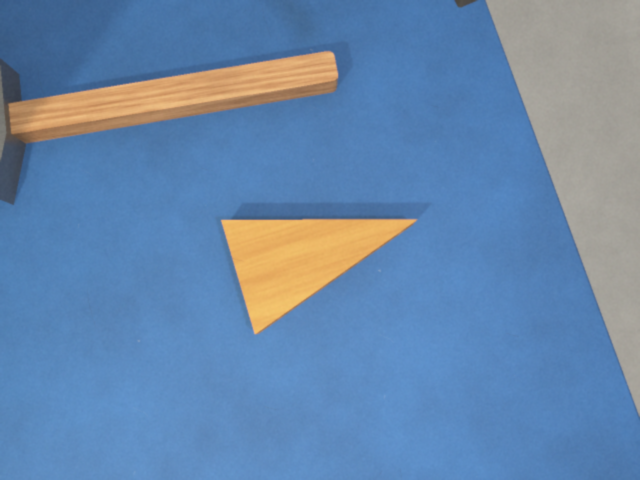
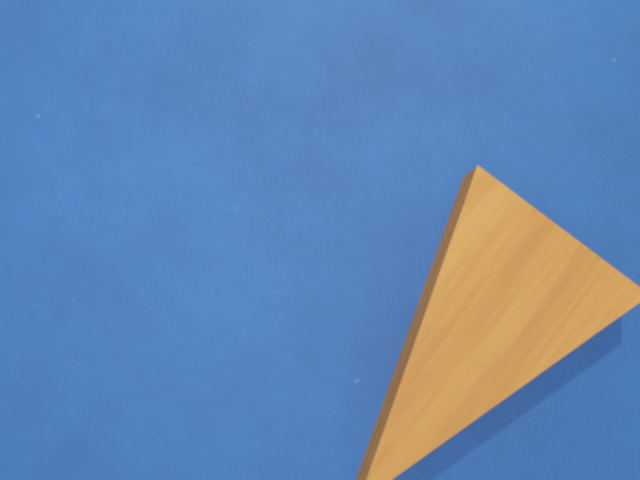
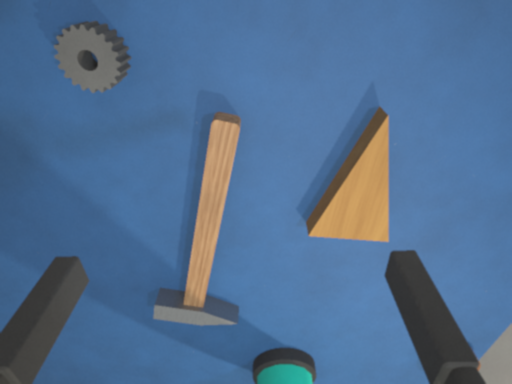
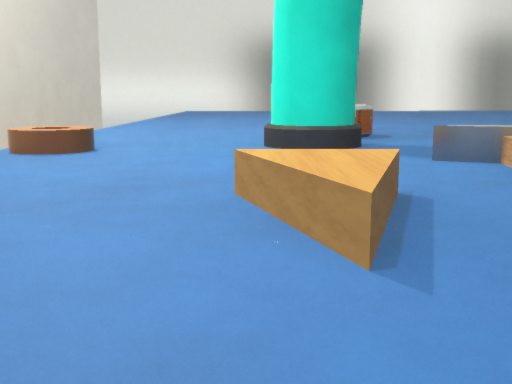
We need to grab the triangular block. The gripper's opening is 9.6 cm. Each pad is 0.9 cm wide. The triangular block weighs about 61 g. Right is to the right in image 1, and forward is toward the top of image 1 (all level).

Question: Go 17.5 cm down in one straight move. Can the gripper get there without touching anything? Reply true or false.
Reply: true
